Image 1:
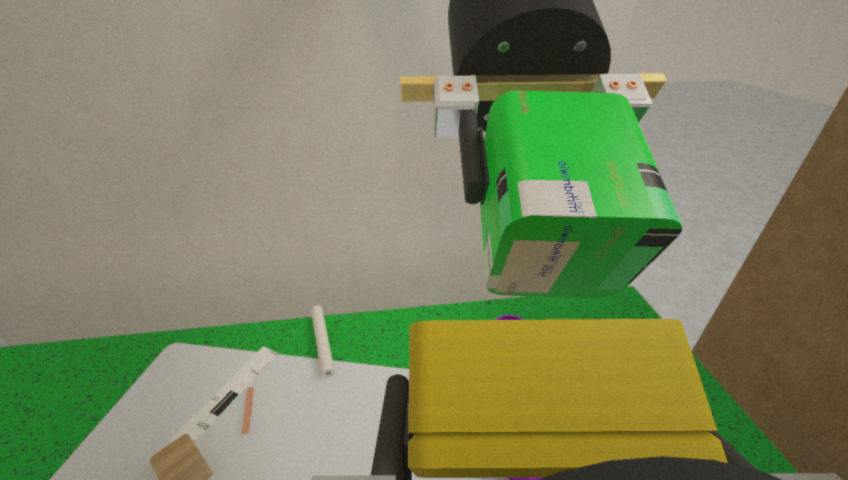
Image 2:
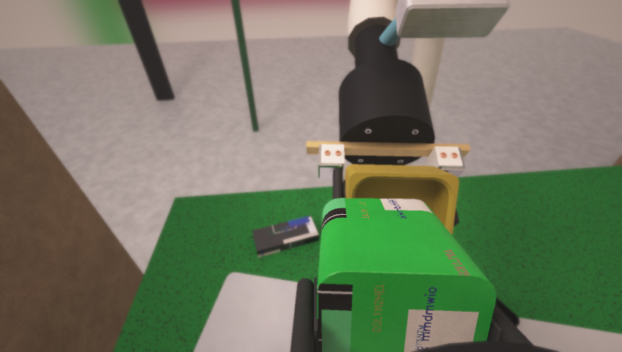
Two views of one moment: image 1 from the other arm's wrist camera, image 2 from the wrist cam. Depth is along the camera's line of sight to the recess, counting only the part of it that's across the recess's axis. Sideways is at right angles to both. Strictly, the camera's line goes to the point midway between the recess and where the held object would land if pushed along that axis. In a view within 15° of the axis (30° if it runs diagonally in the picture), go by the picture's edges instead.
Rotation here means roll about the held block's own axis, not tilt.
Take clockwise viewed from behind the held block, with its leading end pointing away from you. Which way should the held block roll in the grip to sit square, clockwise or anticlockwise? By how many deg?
Clockwise, 0.2°
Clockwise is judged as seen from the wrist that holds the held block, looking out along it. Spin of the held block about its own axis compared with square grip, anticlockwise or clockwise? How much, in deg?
Anticlockwise, 0.2°
